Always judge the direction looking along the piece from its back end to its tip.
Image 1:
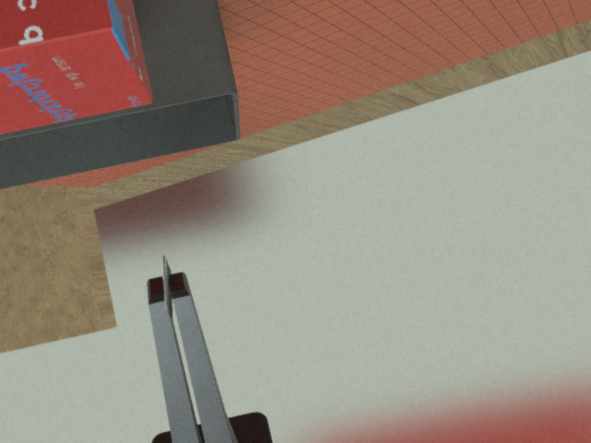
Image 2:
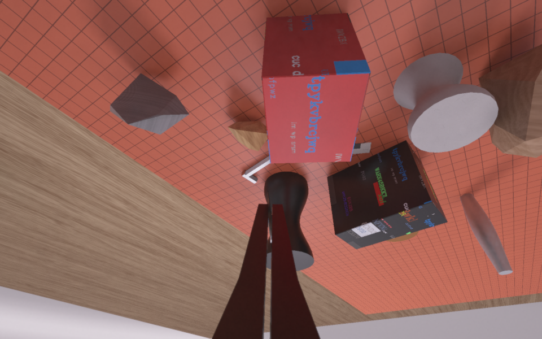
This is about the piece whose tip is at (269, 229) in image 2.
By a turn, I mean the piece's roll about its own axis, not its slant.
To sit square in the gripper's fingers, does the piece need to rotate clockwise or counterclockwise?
Clockwise
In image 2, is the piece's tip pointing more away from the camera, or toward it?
Away
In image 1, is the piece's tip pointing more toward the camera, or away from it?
Toward
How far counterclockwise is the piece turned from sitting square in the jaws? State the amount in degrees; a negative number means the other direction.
9.3
